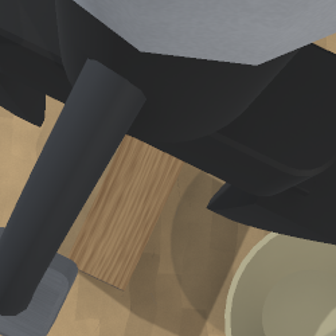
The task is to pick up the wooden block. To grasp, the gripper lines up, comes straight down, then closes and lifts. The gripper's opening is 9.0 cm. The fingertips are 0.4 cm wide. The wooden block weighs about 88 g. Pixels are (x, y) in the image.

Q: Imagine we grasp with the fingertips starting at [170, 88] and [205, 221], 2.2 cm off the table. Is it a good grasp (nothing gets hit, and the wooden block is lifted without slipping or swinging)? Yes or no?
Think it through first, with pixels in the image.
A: Way in: clear.
The fingers overlap it by 1.4 cm from their tips.
They meet a corner or a slope.
That's too steep for friction to hold.
Answer: No
